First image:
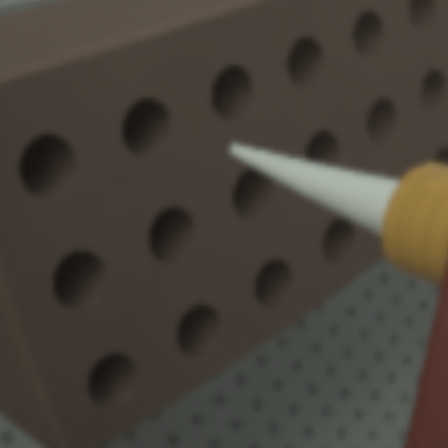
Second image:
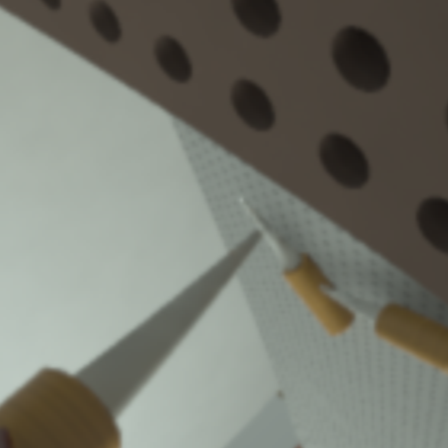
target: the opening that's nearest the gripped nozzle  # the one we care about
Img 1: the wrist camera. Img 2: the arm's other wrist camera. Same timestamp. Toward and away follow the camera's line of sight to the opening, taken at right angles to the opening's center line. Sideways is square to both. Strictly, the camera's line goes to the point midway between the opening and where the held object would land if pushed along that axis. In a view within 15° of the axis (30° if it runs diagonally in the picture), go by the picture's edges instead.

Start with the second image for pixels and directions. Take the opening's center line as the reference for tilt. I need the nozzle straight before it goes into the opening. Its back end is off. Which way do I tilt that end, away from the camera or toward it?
Away from the camera.

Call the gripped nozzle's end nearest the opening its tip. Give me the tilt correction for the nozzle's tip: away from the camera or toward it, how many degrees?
Toward the camera, 5°

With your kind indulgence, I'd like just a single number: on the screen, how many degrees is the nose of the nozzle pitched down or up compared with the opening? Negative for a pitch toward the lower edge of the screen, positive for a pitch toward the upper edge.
+6°
